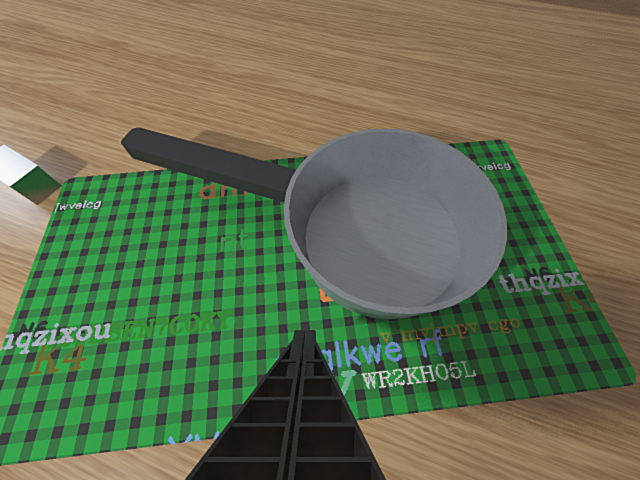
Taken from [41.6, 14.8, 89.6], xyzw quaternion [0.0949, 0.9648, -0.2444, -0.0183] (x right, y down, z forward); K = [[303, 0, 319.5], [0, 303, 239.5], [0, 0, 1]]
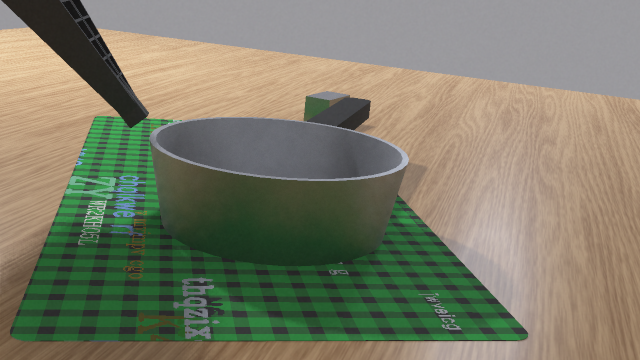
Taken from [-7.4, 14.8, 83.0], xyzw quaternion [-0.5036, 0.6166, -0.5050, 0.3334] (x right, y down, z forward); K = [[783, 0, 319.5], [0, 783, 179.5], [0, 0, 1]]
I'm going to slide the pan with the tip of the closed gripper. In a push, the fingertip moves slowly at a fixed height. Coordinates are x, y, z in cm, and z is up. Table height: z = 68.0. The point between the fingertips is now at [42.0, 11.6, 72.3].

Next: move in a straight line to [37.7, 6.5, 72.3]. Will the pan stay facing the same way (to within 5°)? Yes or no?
Yes

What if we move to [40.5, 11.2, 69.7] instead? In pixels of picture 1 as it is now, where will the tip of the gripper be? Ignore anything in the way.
[328, 337]

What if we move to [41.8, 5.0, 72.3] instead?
[289, 237]
